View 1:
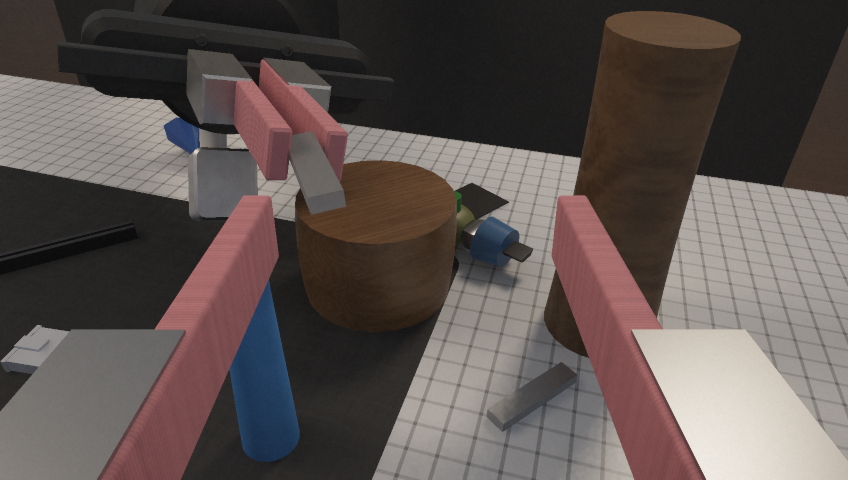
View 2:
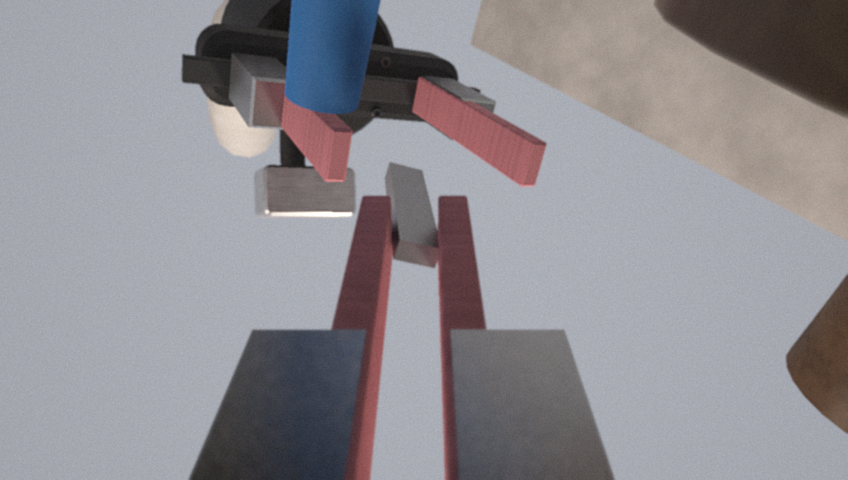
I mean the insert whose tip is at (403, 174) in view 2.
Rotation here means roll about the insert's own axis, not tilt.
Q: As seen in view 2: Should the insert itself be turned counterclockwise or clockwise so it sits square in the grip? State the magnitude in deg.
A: 18° counterclockwise

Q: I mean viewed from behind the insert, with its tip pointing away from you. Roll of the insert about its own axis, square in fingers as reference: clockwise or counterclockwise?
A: clockwise

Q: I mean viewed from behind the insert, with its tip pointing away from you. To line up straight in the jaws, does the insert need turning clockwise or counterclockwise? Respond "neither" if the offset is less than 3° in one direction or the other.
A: counterclockwise

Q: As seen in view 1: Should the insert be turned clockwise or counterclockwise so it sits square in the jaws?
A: clockwise
